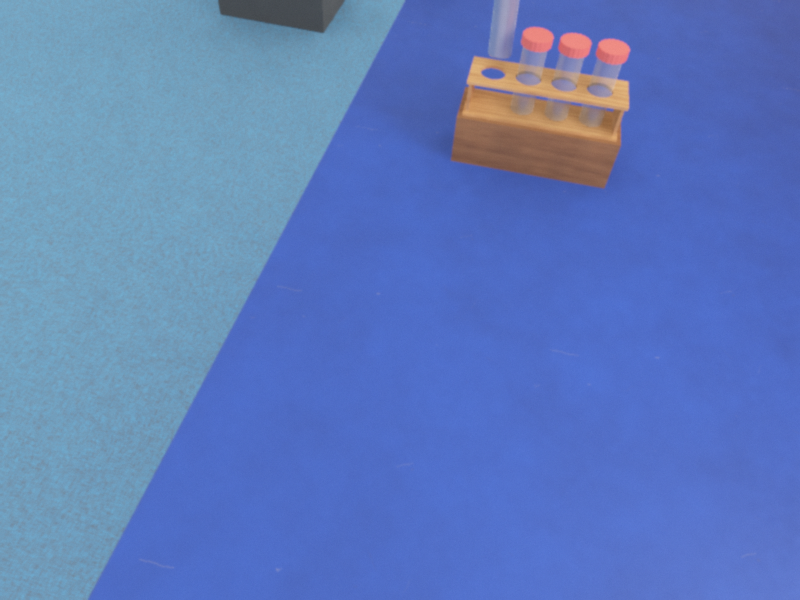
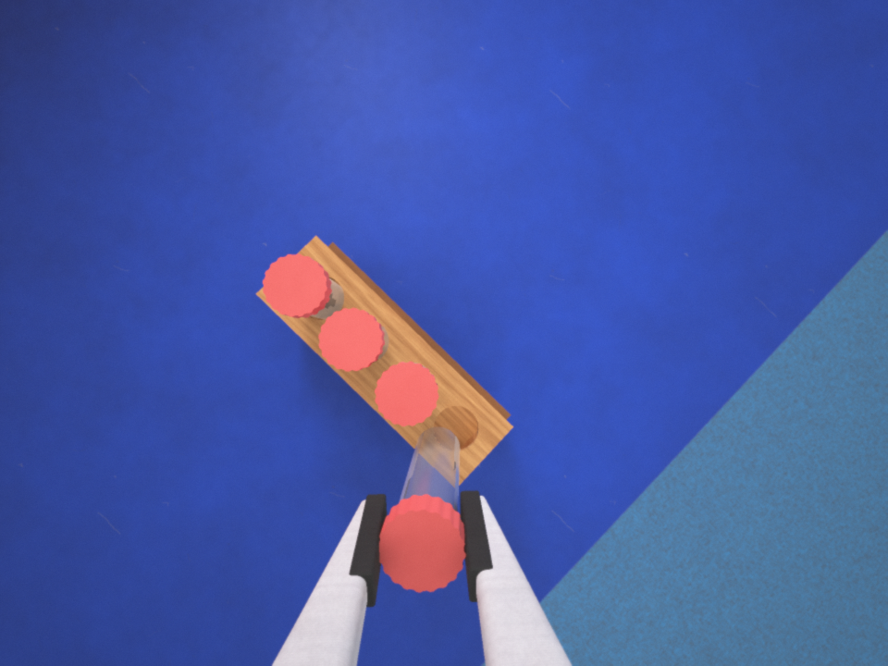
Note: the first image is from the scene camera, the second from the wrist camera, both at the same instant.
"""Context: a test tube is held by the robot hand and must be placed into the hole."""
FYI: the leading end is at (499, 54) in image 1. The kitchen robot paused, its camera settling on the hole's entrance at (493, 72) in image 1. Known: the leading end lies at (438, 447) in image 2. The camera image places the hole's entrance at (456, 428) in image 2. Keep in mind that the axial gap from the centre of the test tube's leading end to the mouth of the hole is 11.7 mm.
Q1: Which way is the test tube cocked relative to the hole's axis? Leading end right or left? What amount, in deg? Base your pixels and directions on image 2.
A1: Right, 5 degrees
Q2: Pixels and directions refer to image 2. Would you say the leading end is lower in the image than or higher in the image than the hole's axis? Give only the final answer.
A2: Lower
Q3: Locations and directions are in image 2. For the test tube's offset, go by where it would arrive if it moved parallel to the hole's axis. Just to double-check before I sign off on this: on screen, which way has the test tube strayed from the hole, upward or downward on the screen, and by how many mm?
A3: Downward, 6.6 mm
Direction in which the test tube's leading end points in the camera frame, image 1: [-0.04, 0.76, 0.64]
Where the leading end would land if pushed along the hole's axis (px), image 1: (497, 66)
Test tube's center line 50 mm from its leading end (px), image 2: (429, 502)
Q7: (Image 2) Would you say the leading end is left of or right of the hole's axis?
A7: Left
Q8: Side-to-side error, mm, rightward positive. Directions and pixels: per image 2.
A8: -9.8 mm
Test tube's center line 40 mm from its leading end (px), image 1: (505, 9)
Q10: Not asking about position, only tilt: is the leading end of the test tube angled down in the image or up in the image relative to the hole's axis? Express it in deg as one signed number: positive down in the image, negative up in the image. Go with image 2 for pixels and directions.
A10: -10
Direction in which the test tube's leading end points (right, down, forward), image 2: [0.05, -0.10, 0.99]
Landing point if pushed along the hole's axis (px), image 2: (437, 441)
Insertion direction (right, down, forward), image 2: [-0.04, 0.06, 1.00]
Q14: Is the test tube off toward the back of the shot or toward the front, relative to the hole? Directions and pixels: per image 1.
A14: Toward the back
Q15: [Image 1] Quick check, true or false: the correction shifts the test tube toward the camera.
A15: True
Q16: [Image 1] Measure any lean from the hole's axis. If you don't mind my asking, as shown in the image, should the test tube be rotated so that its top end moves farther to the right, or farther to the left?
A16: Its top end should move 3° farther to the right.
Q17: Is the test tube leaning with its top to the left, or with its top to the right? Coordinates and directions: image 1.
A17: Top to the left
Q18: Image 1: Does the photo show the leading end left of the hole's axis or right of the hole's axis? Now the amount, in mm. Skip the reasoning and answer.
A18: Right, 2.8 mm
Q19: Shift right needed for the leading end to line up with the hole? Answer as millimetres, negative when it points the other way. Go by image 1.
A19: -2.8
